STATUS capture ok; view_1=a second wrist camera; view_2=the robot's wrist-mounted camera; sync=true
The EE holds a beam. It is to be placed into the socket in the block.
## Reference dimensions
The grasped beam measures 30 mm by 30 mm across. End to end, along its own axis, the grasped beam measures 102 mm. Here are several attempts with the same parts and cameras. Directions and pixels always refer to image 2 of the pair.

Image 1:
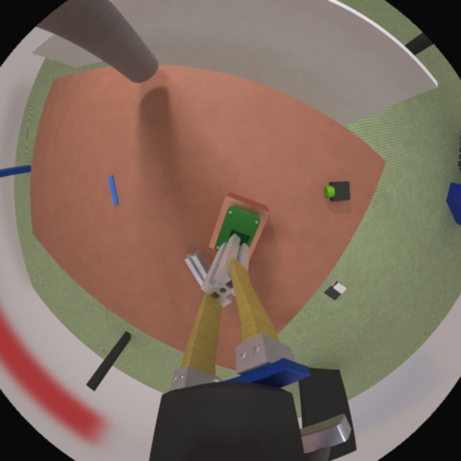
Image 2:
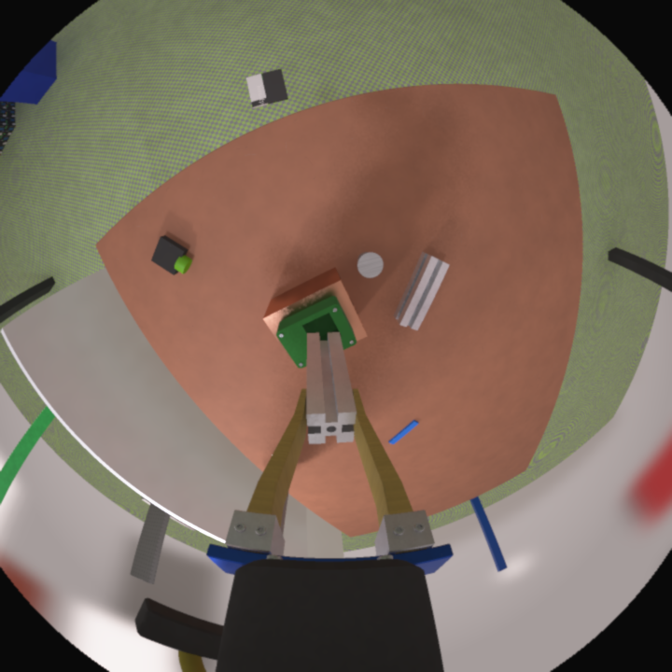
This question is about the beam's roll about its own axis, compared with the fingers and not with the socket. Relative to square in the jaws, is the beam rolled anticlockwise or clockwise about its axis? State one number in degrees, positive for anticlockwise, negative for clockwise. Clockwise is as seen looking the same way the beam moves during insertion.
0

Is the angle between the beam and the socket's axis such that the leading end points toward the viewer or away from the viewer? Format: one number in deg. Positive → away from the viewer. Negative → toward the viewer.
0

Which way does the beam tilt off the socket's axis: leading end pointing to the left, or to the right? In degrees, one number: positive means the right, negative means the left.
0
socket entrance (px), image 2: [322, 331]
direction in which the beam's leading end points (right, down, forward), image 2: [-0.07, -0.47, 0.88]

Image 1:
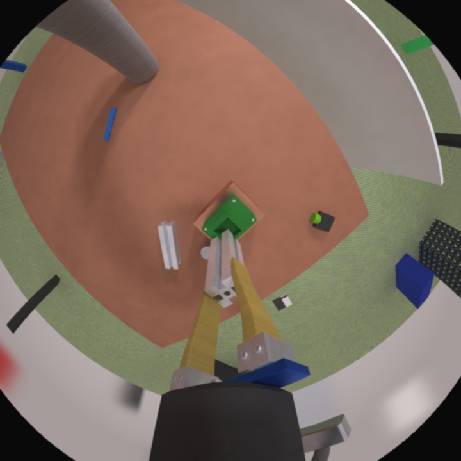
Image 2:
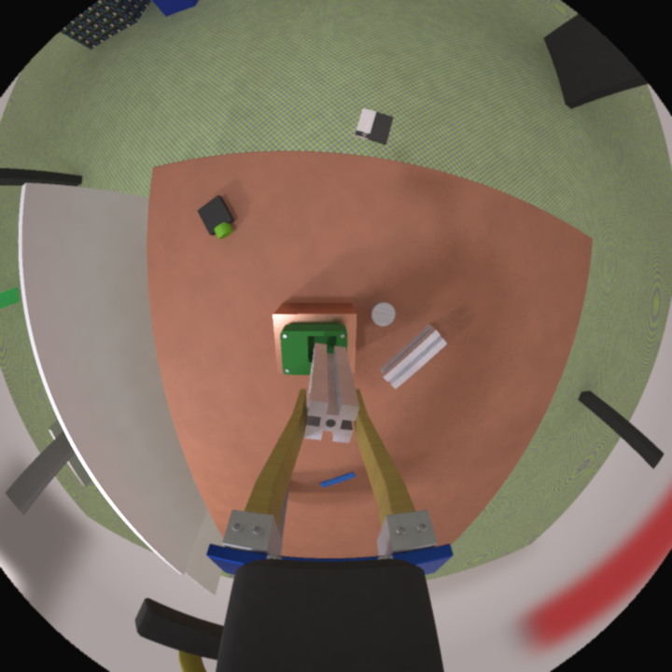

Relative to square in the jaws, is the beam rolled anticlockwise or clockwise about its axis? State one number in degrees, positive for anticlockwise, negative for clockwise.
-10

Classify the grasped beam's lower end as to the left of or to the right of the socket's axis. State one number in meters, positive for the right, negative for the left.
0.0064

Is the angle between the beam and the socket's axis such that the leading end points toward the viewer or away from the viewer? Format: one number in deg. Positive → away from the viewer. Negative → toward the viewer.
2

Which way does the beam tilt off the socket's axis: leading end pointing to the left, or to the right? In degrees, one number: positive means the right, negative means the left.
-1
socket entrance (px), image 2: [322, 349]
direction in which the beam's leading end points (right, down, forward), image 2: [-0.02, -0.30, 0.96]
